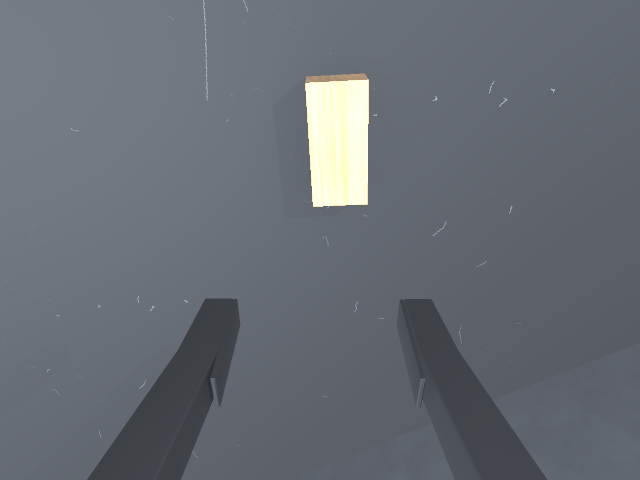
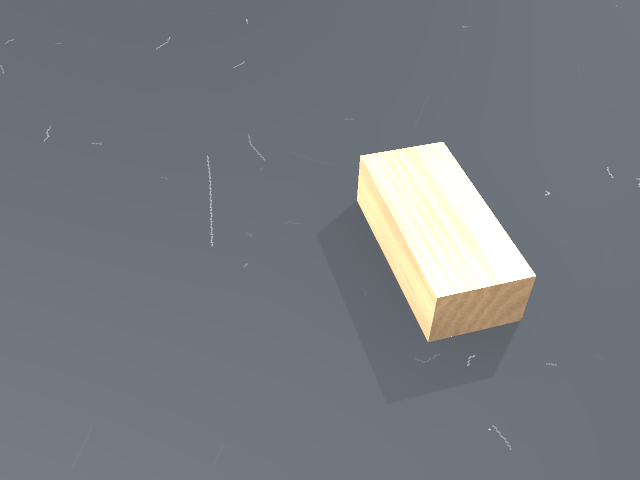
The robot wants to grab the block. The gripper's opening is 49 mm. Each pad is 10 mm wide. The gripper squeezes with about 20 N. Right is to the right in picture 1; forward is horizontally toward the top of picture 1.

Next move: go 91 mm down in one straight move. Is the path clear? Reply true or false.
true
